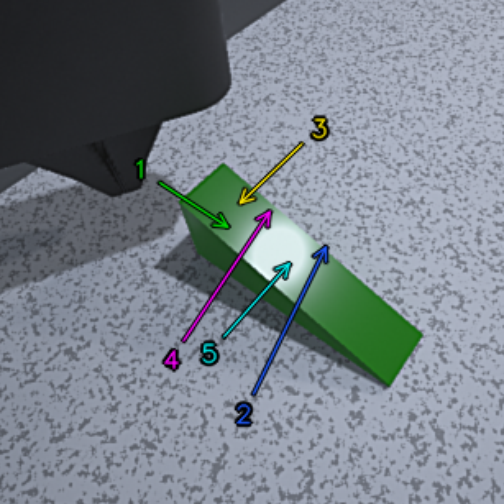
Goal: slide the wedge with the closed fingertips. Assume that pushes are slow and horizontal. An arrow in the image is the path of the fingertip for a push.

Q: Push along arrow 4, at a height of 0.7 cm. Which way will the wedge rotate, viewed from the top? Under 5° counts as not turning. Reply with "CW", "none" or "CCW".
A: CW
